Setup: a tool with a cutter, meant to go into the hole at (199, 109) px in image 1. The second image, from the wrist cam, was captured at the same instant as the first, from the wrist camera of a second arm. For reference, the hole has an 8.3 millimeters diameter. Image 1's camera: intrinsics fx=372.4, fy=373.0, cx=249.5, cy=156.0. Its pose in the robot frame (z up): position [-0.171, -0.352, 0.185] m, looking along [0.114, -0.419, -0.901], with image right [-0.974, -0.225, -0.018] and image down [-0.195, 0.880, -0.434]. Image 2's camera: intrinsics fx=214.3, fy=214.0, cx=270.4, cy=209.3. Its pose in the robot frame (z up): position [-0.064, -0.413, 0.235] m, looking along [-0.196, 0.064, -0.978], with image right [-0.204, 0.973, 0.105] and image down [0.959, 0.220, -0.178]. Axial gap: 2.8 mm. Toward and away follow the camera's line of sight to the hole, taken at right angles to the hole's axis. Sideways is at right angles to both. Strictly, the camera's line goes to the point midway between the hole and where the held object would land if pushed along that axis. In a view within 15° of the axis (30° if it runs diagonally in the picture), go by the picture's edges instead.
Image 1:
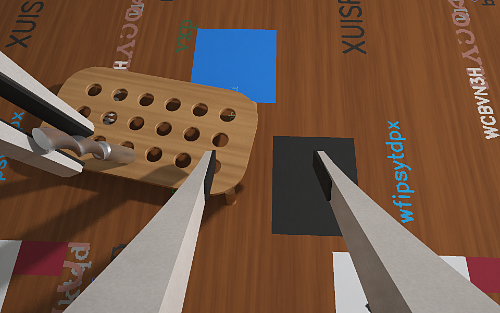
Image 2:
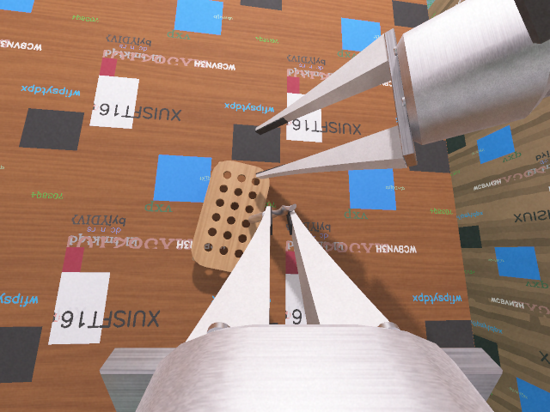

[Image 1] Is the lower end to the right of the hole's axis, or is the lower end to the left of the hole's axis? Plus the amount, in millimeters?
41.9 mm left
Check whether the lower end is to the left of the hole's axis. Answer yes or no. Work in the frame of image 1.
Yes
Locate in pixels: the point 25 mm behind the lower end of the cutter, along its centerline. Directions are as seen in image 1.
(108, 152)
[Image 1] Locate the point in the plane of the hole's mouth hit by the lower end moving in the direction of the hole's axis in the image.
(130, 158)
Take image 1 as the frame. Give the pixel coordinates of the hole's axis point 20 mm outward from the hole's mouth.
(193, 86)
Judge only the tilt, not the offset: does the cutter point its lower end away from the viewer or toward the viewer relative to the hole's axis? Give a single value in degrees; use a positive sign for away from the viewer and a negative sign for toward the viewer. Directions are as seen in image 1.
19.6
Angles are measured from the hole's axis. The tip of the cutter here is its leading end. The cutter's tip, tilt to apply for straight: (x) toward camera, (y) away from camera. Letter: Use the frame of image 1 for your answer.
x
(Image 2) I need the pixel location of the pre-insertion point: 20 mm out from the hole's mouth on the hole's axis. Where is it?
(221, 182)
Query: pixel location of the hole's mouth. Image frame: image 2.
(223, 188)
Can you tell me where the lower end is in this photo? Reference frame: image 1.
(129, 156)
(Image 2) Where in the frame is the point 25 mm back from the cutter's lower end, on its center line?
(262, 216)
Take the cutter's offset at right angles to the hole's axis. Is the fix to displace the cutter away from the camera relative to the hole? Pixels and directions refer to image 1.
Yes
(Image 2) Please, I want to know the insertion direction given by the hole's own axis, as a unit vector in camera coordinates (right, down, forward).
[-0.10, 0.18, 0.98]
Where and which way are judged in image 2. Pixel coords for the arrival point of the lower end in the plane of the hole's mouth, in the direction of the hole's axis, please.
(251, 220)
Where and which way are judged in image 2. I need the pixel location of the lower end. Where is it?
(251, 219)
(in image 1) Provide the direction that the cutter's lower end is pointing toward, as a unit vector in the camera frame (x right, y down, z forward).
[0.03, 0.07, 1.00]
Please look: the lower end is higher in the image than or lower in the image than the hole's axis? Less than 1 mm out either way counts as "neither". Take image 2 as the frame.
Lower
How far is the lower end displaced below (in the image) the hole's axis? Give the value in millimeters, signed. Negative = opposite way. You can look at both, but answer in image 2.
32.1
